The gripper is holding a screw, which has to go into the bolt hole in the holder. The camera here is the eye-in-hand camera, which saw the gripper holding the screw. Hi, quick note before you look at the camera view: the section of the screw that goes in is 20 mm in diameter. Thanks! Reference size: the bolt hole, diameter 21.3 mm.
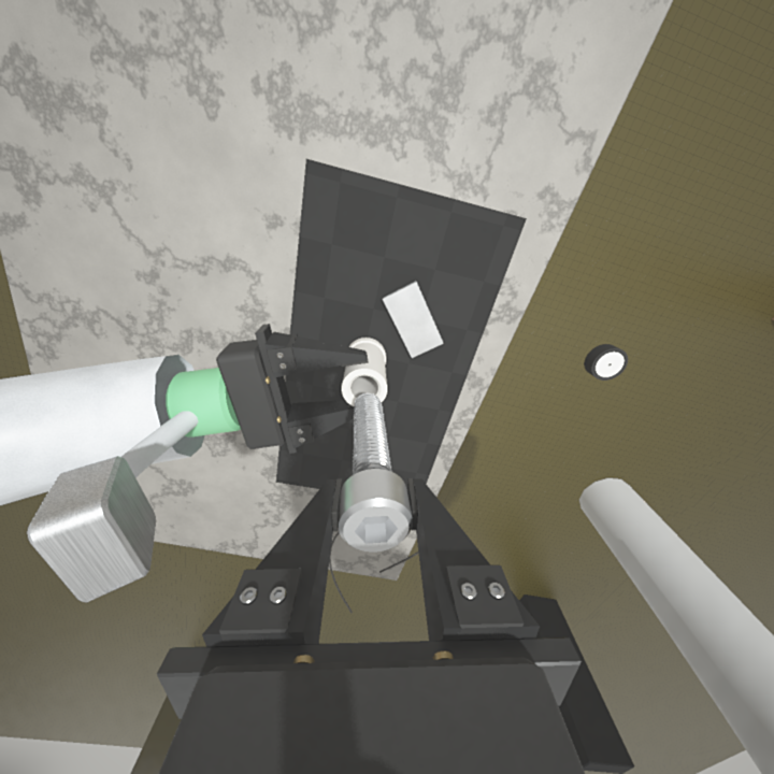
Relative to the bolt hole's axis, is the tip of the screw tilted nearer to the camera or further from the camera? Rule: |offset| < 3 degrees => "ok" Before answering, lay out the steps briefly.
Tip at (367, 404)
50 mm back along its center line: (370, 448)
If it were straight, that would be at (366, 449)
The difference has a component of 0.6 px nearer to the camera
At about 1.42 px/mm, that's 0.6 / 1.42 = 0.4 mm
Its tail end leans asin(0.4 / 50) = 0° that way
So: ok

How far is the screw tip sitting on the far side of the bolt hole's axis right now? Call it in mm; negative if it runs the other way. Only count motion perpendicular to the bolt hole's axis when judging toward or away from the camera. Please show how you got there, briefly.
Tip at (367, 404), bolt hole at (364, 389)
Gap along the axis ≈ 16.7 mm
Pushed straight in, it lands at (368, 393)
Its miss has a component of 4.0 px further from the camera
Scale that way ≈ 1.16 px/mm
Offset = 4.0 / 1.16 = 3.4 mm
So: 3.4

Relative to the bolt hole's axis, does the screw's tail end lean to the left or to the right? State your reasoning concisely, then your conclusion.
Tip at (367, 404)
50 mm back along its center line: (370, 448)
If it were straight, that would be at (366, 449)
The difference has a component of 4.2 px to the right
At about 1.76 px/mm, that's 4.2 / 1.76 = 2.4 mm
Its tail end leans asin(2.4 / 50) = 3° that way, so its tip points to the left
So: Right
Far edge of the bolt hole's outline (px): (364, 401)
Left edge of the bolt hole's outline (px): (350, 388)
